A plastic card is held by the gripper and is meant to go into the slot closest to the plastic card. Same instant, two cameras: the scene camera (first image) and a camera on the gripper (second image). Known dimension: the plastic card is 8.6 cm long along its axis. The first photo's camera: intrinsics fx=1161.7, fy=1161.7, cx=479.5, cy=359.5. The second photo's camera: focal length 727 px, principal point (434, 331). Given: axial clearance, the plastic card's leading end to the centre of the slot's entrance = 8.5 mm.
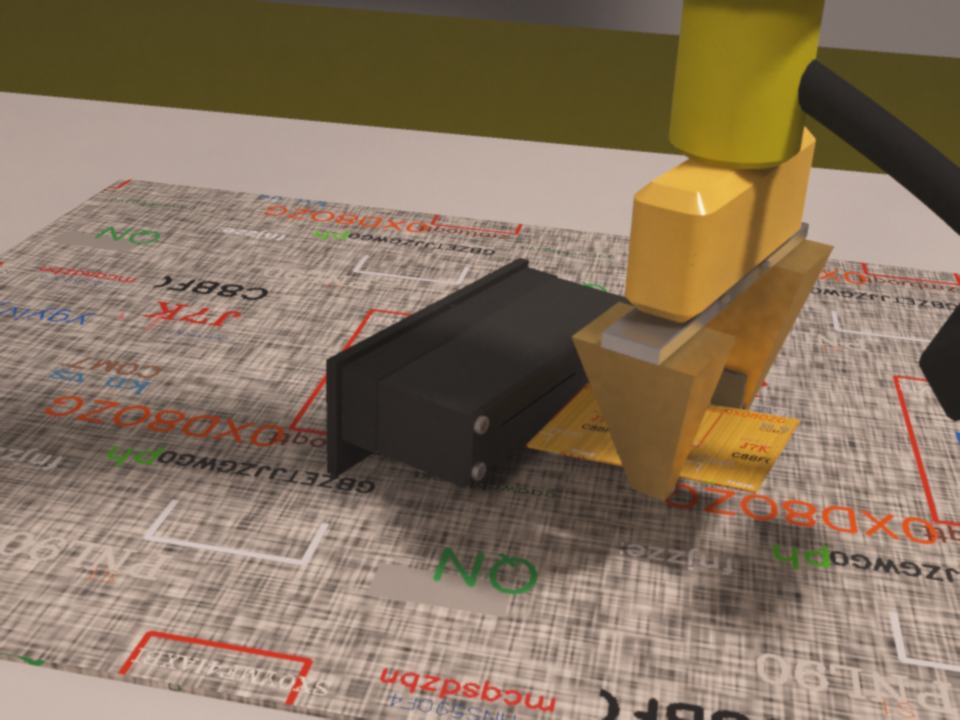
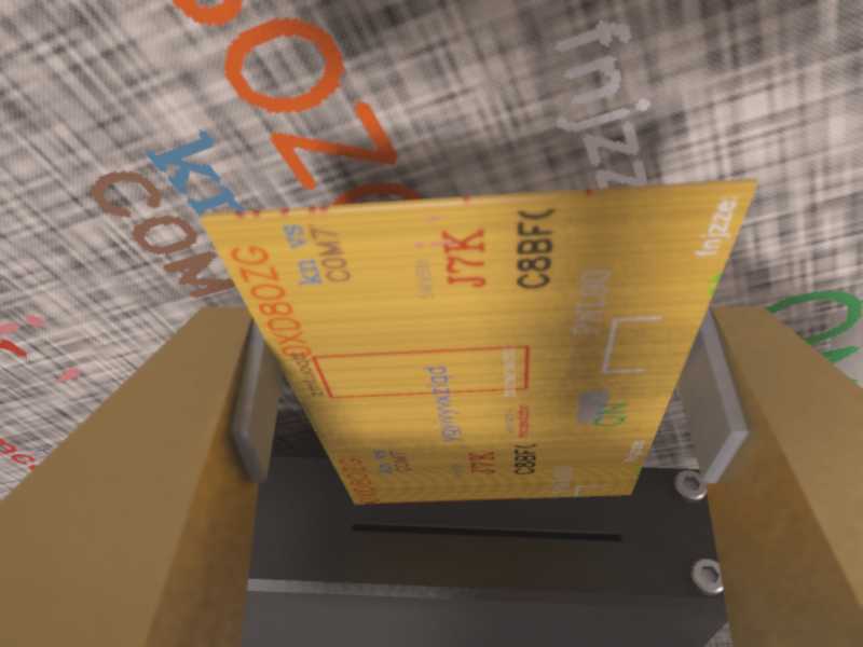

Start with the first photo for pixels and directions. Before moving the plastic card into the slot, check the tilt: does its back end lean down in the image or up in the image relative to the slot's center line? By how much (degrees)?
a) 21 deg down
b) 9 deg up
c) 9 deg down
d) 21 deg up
b
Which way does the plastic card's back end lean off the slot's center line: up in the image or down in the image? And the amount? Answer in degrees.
up, 9 deg
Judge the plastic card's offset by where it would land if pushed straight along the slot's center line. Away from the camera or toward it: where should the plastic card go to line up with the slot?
Toward it
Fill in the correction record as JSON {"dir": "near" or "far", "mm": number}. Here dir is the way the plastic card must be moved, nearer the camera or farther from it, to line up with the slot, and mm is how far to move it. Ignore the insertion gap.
{"dir": "near", "mm": 1}
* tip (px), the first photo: (557, 413)
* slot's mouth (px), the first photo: (540, 398)
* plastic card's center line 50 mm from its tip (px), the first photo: (681, 436)
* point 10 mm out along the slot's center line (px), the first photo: (562, 406)
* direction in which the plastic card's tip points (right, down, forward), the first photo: [-0.87, -0.15, 0.47]
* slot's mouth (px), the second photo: (485, 531)
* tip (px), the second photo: (490, 497)
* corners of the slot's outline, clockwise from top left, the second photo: (357, 523), (615, 533), (616, 539), (356, 529)
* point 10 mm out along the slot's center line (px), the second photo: (488, 509)
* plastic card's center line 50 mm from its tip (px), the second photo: (482, 376)
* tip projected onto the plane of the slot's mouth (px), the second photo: (488, 516)
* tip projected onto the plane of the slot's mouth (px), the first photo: (539, 406)
